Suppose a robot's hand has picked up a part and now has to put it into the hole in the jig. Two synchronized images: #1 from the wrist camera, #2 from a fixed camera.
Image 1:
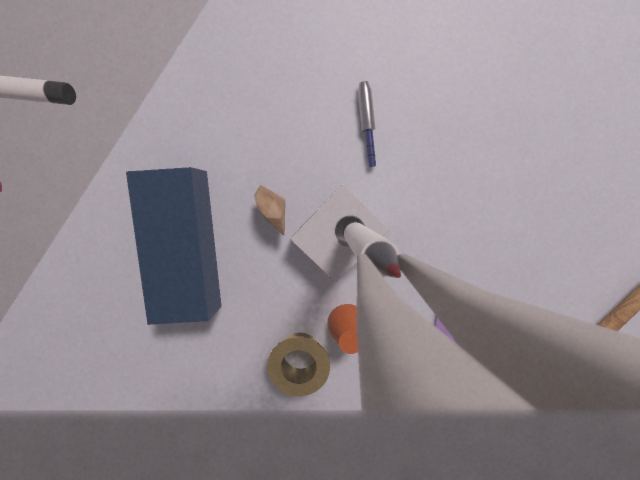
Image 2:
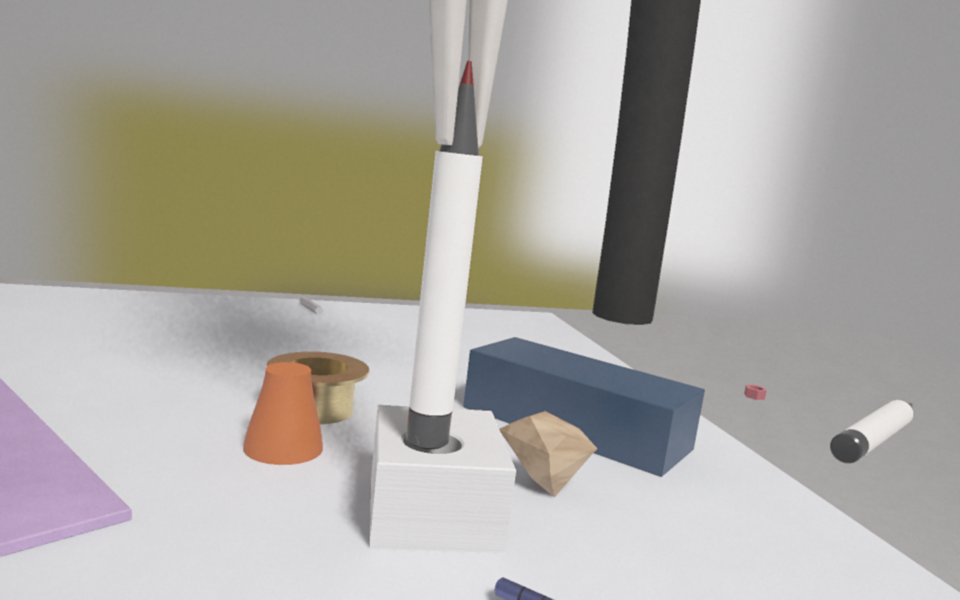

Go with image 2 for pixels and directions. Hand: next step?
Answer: It's lined up and straight, so slide it straight in.
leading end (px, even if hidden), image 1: (353, 232)
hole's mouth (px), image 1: (349, 231)
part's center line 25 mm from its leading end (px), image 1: (357, 235)
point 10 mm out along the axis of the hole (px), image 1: (351, 232)
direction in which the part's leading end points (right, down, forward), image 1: [0.00, -0.12, 0.99]
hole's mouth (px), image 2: (432, 440)
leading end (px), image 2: (427, 441)
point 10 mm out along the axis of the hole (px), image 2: (435, 416)
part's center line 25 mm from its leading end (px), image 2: (433, 380)
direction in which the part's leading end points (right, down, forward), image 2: [-0.12, 0.97, 0.20]
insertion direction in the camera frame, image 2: [-0.11, 0.97, 0.20]
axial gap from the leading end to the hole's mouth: 0.2 mm
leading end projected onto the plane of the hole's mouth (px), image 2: (427, 441)
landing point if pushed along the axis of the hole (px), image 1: (353, 232)
